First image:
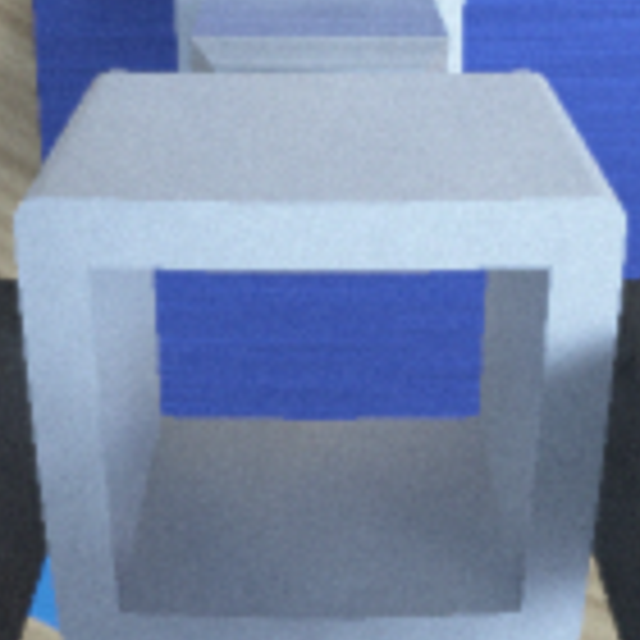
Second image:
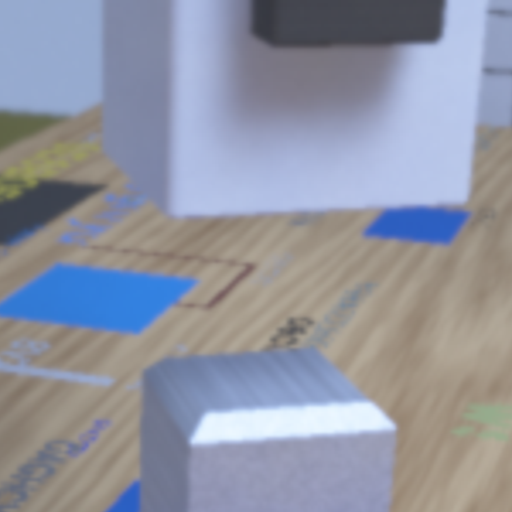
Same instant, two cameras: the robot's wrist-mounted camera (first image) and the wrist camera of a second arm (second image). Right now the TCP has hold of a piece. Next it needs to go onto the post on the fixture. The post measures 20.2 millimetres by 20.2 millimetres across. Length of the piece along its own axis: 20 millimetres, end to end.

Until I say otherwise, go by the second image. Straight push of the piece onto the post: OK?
Yes. It's lined up and straight, so push it straight on.
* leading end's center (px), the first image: (320, 280)
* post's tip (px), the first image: (319, 167)
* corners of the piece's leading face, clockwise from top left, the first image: (90, 69), (549, 69), (525, 455), (114, 455)
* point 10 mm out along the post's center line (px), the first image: (319, 217)
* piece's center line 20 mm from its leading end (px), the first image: (320, 457)
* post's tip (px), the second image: (264, 379)
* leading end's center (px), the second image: (274, 176)
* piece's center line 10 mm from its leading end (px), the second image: (279, 67)
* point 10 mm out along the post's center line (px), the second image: (269, 281)
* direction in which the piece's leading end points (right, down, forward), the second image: [-0.01, 0.91, 0.42]
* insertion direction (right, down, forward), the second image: [-0.01, 0.91, 0.42]
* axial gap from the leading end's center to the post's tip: 20.2 mm
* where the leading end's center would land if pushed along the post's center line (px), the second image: (263, 379)
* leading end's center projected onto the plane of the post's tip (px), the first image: (319, 168)
